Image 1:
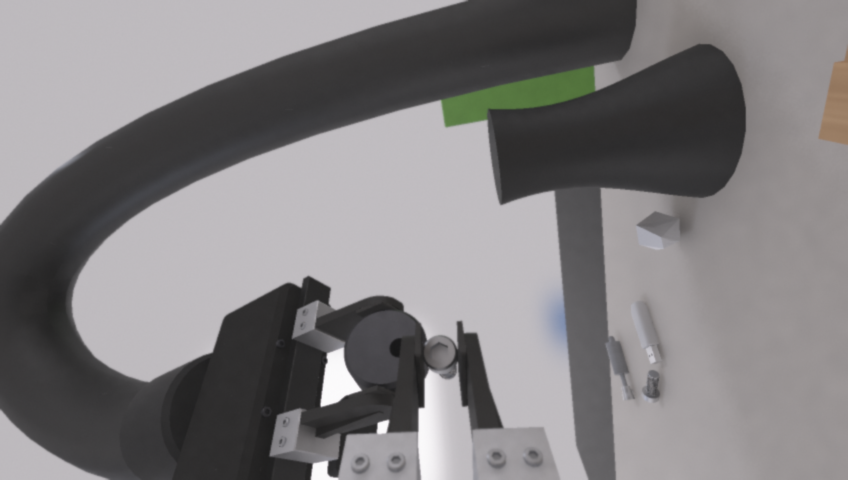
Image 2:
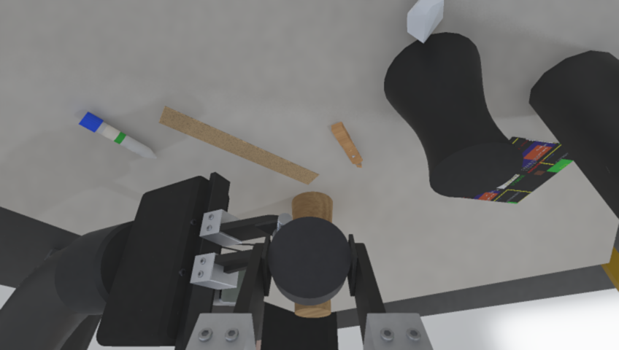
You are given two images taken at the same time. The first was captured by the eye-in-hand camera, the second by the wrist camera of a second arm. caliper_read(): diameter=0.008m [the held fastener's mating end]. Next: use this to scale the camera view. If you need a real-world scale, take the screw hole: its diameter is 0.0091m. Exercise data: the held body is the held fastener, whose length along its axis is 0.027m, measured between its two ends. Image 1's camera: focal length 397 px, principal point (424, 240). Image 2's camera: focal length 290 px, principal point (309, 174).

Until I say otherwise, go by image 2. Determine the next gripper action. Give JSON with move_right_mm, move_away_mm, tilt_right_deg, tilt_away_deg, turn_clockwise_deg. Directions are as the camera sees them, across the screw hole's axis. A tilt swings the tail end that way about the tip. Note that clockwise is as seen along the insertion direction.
{"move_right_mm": 9.3, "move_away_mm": -21.5, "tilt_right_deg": 8, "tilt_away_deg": 2, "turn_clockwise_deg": 0}
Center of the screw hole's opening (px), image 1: (399, 347)
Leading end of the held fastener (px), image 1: (447, 369)
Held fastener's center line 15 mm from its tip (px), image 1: (443, 360)
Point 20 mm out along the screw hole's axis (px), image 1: (391, 326)
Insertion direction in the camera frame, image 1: [0.11, 0.62, 0.78]
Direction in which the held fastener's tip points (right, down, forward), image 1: [0.16, 0.50, 0.85]
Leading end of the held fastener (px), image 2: (285, 218)
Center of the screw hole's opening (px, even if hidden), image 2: (306, 252)
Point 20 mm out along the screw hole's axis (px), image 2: (306, 264)
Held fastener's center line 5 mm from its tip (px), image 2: (284, 222)
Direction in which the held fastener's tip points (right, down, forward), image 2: [0.13, -0.61, -0.78]
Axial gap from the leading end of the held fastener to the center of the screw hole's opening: 0.0021 m
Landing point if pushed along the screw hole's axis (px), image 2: (284, 216)
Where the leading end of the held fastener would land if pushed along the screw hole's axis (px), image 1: (448, 371)
